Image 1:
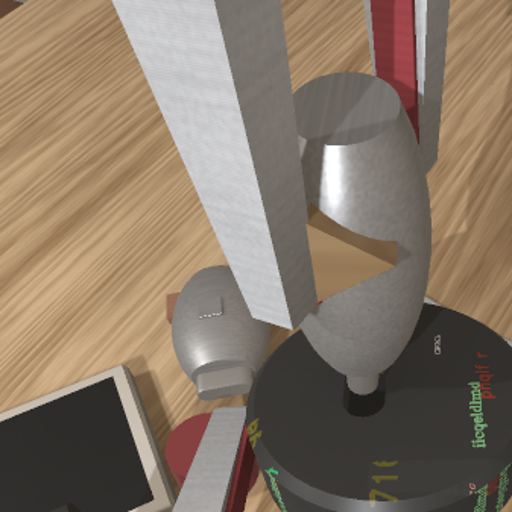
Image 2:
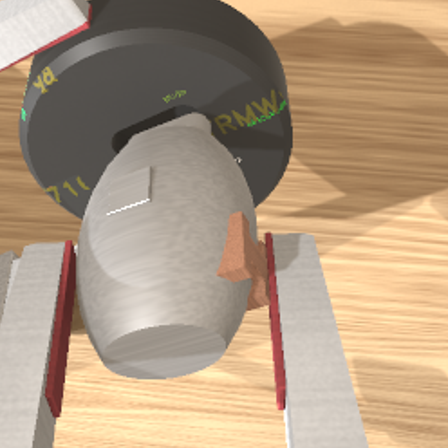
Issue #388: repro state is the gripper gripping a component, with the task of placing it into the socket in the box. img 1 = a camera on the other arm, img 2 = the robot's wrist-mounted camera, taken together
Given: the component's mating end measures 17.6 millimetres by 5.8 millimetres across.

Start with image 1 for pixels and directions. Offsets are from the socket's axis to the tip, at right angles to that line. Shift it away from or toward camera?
Toward
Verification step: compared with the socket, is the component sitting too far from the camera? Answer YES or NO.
YES
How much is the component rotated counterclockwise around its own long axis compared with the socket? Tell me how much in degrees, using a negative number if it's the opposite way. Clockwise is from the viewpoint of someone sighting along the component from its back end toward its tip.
-2
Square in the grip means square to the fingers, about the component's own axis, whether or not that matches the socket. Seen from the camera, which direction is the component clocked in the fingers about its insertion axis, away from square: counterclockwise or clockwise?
counterclockwise
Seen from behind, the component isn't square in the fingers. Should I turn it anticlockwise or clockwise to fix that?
clockwise
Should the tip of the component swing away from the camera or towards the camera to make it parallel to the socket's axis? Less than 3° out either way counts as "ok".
ok
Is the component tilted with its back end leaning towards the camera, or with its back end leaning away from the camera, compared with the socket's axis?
Towards
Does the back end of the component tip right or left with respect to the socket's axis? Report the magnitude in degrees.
2° right
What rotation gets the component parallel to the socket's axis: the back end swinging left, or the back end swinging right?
Left
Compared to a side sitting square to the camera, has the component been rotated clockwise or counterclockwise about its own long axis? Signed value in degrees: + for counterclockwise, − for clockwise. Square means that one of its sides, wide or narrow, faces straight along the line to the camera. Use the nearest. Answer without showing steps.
-8
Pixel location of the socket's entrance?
(365, 378)
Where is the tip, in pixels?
(365, 362)
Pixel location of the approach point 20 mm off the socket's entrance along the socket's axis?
(353, 296)
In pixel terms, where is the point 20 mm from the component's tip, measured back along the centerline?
(358, 280)
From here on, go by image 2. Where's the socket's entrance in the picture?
(157, 133)
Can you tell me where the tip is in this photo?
(168, 133)
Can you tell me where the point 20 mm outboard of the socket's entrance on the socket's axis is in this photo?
(154, 205)
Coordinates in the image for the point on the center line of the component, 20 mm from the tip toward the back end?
(166, 211)
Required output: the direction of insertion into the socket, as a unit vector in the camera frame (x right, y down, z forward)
[-0.01, -0.76, 0.65]
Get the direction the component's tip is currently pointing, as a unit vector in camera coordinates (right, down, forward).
[-0.01, -0.79, 0.61]
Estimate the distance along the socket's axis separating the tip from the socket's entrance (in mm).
1.7
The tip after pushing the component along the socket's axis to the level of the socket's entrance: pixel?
(168, 128)
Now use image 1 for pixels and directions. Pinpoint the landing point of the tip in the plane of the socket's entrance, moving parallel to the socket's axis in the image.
(366, 368)
